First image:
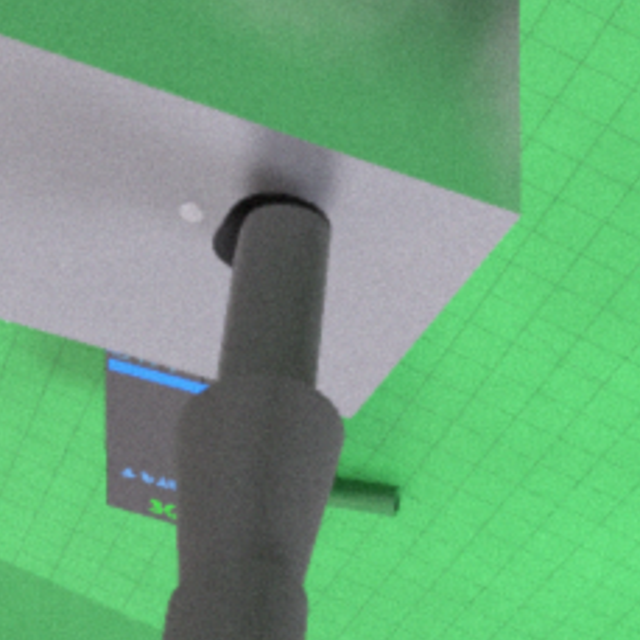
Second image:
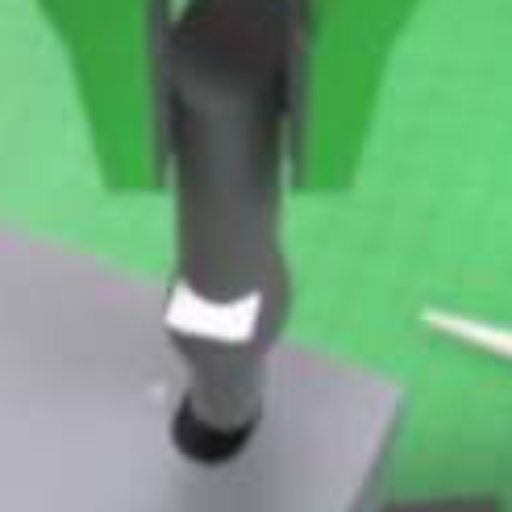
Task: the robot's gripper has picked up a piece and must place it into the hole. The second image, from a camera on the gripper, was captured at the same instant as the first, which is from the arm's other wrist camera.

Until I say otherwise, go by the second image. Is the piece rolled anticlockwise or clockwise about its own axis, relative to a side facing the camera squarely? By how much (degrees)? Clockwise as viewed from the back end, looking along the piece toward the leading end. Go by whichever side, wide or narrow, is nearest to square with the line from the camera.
clockwise, 13°

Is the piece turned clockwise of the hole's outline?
No.

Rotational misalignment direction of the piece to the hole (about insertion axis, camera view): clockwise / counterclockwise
counterclockwise

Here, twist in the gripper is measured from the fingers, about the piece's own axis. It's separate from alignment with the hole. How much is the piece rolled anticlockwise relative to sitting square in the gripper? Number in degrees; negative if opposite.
-13

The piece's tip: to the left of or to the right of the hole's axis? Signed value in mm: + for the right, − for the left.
+1.4

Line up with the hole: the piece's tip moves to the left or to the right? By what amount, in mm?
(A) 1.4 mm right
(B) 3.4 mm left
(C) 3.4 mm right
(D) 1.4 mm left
D

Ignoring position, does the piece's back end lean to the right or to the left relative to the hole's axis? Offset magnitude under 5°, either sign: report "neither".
neither

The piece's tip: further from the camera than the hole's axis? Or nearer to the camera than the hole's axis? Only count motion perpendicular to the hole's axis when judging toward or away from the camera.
further
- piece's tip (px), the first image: x=283, y=243
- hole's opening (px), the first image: x=271, y=236
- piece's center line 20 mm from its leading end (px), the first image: x=257, y=446
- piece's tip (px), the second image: x=229, y=388
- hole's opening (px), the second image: x=216, y=417
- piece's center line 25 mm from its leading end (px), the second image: x=229, y=270
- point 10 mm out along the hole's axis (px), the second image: x=216, y=374
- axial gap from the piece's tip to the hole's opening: 2.6 mm
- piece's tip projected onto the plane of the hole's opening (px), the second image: x=229, y=398
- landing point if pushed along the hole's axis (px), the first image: x=286, y=219

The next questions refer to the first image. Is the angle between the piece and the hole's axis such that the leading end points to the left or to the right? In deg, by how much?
0°
